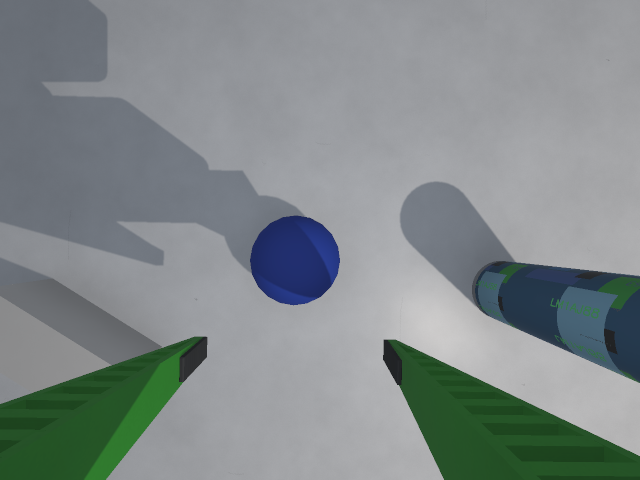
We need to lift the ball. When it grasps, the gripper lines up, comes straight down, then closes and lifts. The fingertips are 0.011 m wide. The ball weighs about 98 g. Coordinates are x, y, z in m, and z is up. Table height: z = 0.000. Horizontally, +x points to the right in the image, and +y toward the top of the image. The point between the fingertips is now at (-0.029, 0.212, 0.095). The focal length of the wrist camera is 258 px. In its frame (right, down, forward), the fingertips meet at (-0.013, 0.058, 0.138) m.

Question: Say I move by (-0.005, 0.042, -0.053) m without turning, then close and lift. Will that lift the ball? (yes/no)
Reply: yes
